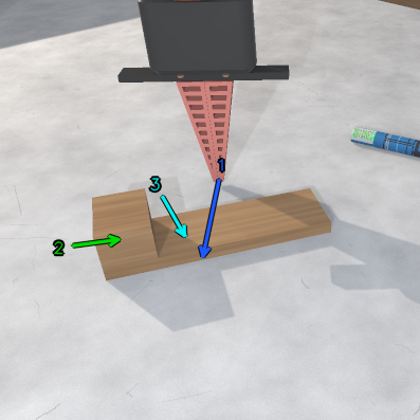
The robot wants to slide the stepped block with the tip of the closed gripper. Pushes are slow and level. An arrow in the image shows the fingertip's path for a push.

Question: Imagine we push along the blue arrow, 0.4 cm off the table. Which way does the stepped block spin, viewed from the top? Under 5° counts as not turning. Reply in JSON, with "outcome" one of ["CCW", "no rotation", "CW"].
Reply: {"outcome": "CW"}
